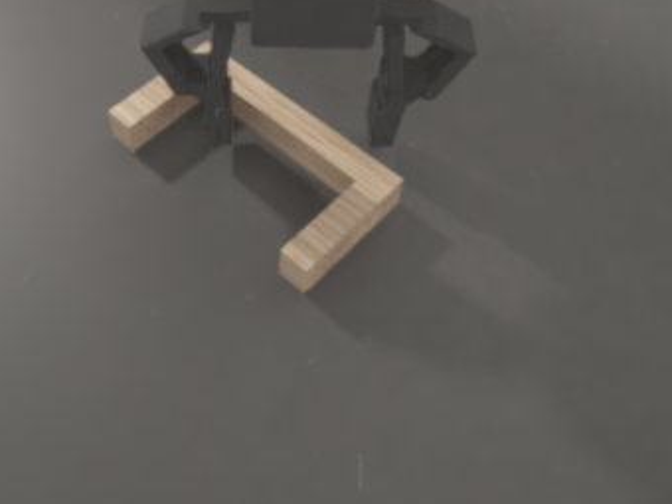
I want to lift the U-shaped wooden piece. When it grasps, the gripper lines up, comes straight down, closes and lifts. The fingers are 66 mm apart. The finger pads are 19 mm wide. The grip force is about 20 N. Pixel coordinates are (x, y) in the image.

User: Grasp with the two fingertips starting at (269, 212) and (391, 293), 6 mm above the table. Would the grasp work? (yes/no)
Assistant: yes
